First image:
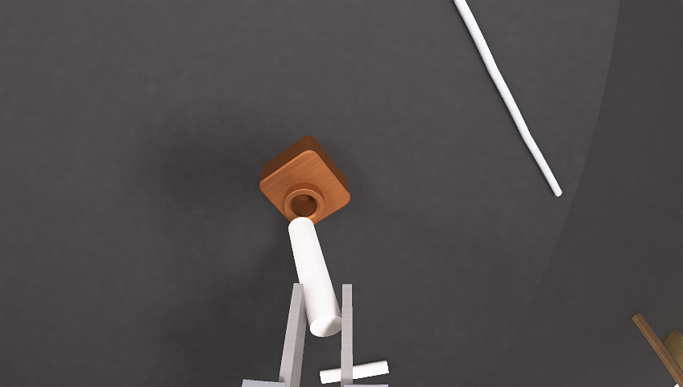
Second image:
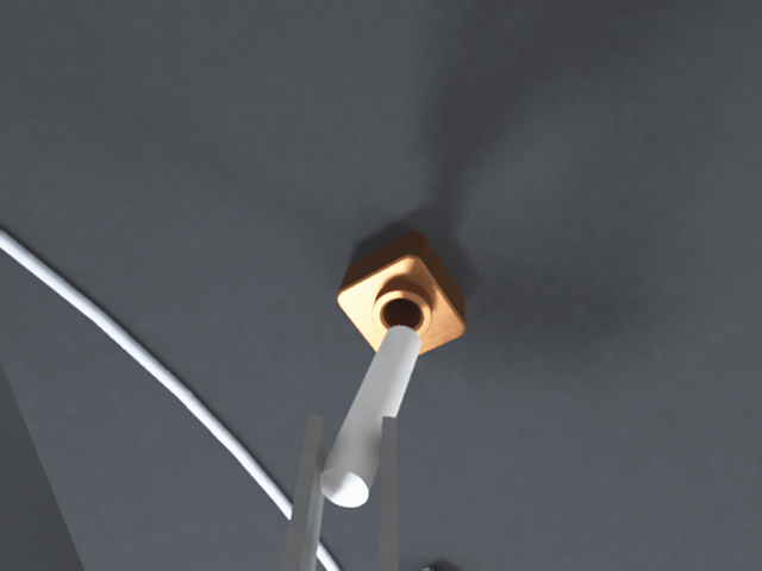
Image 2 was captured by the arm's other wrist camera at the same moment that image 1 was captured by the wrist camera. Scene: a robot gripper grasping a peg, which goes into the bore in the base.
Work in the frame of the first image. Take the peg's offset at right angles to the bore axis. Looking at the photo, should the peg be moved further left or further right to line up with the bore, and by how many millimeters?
Further right, 1.9 mm

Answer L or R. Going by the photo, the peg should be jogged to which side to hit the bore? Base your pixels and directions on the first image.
R

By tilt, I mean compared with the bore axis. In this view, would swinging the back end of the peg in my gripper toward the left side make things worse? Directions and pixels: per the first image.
No

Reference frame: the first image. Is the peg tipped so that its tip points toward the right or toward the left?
Its tip points toward the left.

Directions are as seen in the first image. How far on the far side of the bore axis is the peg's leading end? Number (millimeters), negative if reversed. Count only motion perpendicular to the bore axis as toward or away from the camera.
1.3

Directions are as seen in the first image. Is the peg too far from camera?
Yes
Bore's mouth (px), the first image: (304,207)
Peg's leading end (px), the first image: (301,227)
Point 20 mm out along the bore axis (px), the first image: (304,227)
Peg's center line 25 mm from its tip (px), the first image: (308,257)
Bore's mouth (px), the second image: (401,316)
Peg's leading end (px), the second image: (402,341)
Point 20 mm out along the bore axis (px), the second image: (396,346)
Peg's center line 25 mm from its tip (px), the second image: (385,383)
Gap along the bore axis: 18.6 mm
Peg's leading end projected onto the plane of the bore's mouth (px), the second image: (406,314)
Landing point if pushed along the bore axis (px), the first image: (301,209)
